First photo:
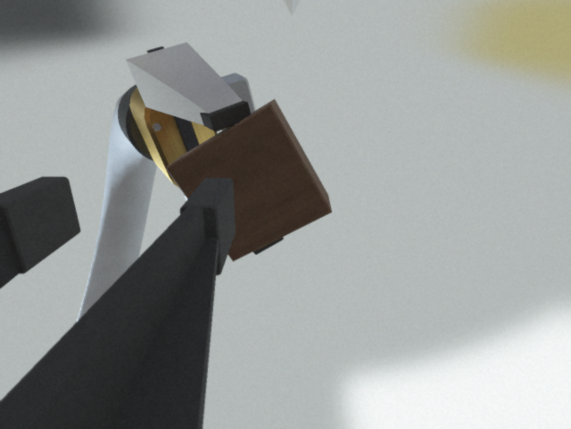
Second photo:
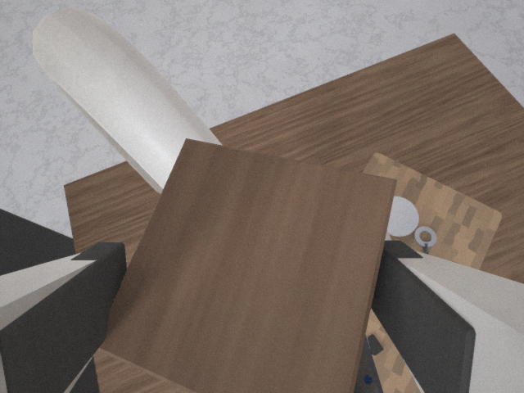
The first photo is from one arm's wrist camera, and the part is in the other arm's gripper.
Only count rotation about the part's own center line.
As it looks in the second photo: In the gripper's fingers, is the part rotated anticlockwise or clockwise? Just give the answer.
clockwise
